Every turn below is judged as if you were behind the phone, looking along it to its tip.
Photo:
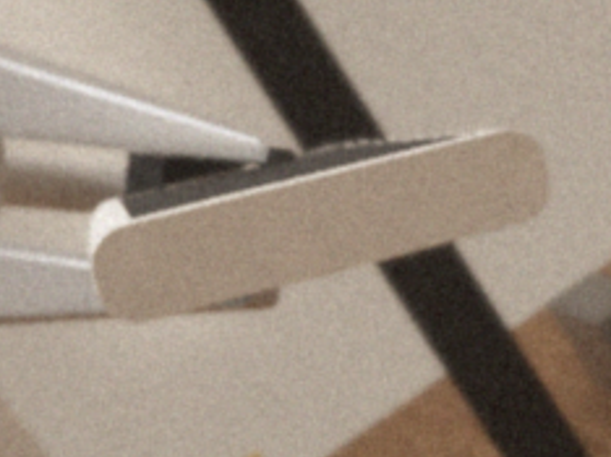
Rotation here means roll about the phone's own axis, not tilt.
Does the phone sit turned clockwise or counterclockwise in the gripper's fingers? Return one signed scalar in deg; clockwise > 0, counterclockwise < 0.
+21.0
